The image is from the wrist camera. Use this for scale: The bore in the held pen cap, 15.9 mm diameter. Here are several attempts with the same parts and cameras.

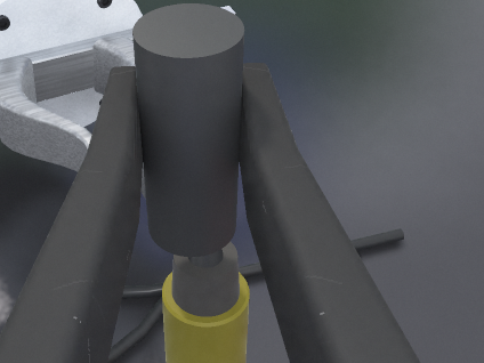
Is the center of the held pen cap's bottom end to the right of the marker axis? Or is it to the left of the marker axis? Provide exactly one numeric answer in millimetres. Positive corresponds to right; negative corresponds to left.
-2.8
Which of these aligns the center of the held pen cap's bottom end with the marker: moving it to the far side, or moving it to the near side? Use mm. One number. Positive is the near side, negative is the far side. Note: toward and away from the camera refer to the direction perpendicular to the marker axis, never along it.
-0.5
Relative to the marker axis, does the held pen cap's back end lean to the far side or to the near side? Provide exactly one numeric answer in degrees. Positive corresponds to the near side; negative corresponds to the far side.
+3
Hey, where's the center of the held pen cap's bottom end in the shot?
(192,224)
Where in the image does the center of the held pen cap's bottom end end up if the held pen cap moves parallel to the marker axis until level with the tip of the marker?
(192,231)
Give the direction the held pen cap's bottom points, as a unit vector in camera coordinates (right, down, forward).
[0.04, 0.78, 0.63]

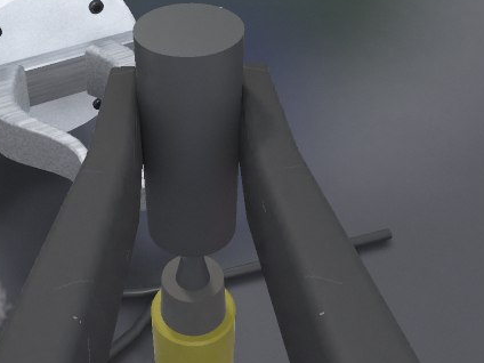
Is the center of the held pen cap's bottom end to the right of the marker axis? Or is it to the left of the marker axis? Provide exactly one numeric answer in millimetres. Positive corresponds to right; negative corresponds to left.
0.0
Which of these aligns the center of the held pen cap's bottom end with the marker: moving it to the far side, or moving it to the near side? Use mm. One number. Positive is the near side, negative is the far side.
0.0
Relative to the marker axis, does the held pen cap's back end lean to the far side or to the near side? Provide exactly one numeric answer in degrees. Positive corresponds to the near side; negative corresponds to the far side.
0
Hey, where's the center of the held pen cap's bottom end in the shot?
(191,225)
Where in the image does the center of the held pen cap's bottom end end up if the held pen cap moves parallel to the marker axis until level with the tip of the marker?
(192,254)
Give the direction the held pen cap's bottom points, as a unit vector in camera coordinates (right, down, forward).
[0.03, 0.78, 0.63]

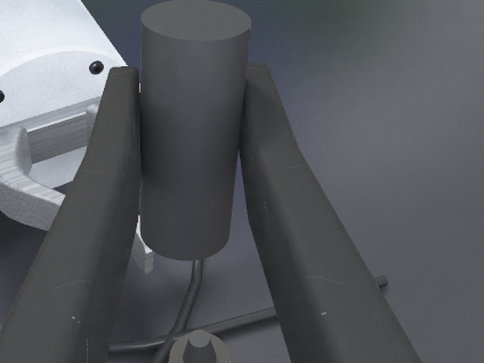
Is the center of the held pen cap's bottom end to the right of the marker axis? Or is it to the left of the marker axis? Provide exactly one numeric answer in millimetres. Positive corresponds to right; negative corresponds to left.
-2.7
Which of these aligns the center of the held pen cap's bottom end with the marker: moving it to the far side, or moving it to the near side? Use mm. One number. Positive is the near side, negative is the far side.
+6.2
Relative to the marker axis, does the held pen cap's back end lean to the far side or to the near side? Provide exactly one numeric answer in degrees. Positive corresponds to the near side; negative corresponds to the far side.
-6
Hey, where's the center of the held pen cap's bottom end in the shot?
(184,231)
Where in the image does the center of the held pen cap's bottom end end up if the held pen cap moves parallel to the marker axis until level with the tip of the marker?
(186,314)
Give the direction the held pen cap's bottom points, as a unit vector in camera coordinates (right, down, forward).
[-0.03, 0.84, 0.54]

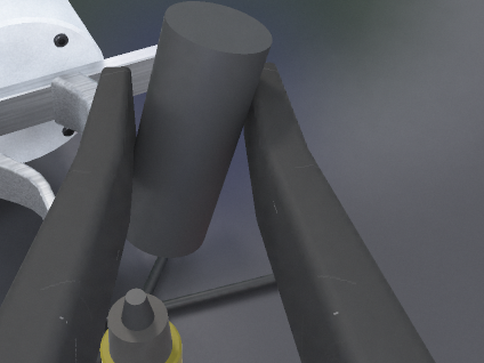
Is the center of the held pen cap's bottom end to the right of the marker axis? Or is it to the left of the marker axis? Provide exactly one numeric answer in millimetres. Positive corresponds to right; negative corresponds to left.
+6.7
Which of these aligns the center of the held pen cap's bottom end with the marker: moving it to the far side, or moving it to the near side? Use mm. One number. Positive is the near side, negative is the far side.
+0.6
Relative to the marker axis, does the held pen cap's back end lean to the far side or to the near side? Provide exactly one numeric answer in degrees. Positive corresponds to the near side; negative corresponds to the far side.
-2
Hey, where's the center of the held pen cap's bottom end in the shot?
(161,226)
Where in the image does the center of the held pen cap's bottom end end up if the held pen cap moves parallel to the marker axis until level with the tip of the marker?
(165,291)
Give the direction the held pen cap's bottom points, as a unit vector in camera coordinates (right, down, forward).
[-0.21, 0.79, 0.57]
